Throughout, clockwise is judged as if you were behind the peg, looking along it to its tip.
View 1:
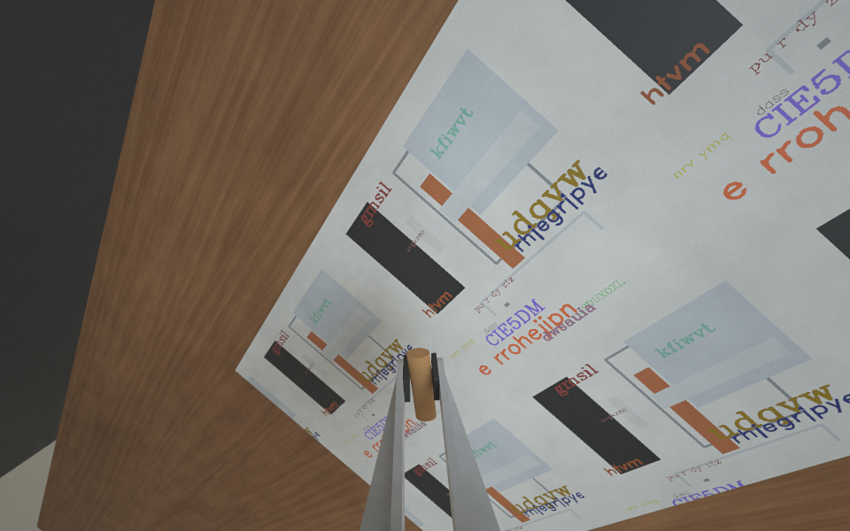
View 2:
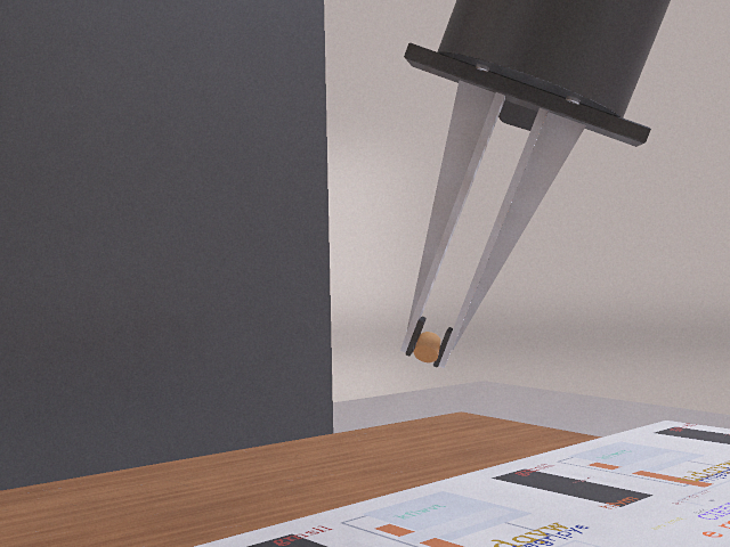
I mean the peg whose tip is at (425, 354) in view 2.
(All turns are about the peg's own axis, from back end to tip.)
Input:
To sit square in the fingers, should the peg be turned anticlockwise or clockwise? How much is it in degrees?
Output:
Anticlockwise, 5.7°
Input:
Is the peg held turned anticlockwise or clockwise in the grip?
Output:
Clockwise
